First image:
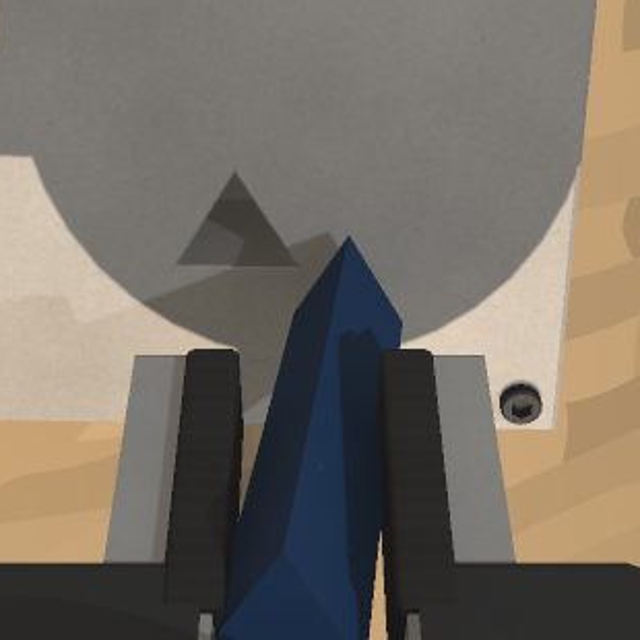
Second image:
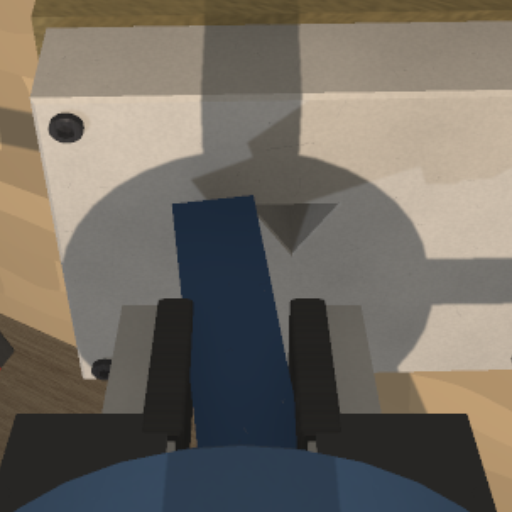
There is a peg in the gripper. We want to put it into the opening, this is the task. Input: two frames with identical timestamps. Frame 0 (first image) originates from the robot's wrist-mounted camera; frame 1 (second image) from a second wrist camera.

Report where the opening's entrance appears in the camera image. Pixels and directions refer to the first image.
(235,236)

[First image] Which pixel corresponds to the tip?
(348,290)

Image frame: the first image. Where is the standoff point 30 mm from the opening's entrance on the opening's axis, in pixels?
(210,388)

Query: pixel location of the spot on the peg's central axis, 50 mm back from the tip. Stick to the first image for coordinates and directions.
(285,614)

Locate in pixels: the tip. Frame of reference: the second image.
(213,215)

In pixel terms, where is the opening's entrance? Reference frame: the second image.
(294,222)

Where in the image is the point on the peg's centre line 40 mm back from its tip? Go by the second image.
(246,434)

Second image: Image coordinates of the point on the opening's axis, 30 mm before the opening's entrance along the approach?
(307,372)

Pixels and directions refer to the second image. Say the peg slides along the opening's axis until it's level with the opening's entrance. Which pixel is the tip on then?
(213,201)

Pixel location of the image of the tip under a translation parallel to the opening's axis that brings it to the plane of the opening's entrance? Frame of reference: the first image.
(348,277)

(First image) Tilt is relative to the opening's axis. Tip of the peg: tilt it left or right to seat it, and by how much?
Left by 7°

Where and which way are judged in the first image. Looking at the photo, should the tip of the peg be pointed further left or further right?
It should be pointed further left.

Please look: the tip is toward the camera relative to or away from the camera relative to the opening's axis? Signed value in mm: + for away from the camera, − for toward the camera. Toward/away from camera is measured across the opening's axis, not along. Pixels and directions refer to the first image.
4.9

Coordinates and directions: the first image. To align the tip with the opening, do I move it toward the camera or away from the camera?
toward

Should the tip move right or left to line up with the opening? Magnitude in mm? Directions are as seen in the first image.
left, 15.1 mm
